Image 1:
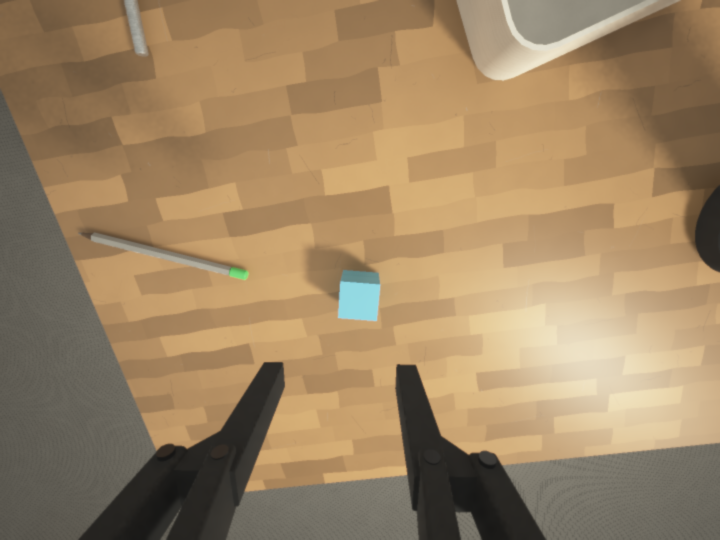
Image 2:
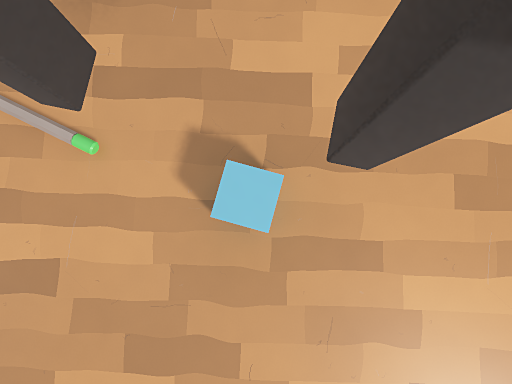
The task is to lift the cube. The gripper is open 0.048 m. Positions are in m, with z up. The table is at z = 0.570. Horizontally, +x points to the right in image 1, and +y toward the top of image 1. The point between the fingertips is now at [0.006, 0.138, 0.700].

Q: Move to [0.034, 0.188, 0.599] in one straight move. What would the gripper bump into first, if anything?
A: Nothing

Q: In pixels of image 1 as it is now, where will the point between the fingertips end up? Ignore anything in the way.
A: [391, 225]

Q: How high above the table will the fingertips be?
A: 0.029 m

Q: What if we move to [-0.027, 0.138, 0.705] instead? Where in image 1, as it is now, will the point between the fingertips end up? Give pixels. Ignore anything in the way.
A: [259, 382]

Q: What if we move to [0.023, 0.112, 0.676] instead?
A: [377, 390]

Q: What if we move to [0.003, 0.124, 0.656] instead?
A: [341, 349]

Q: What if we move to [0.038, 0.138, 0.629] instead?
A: [399, 309]

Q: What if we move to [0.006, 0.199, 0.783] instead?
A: [276, 362]

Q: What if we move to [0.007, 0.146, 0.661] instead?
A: [348, 320]
